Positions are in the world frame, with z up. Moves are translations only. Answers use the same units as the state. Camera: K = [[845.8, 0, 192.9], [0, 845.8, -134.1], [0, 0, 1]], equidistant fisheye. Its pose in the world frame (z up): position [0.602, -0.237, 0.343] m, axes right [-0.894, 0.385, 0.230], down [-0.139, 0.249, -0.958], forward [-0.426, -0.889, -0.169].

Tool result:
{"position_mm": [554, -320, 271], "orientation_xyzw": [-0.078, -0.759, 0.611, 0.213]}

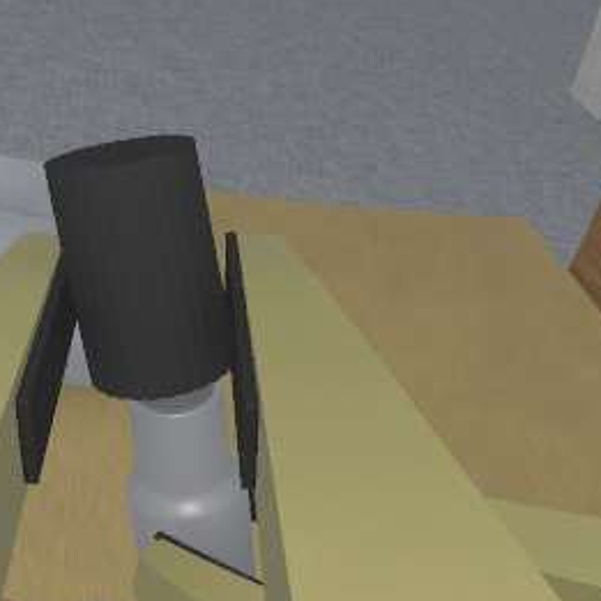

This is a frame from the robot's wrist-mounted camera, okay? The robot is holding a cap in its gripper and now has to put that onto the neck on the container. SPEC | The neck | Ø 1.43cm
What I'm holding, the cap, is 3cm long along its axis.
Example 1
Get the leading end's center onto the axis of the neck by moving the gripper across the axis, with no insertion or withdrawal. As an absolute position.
[549, -331, 269]
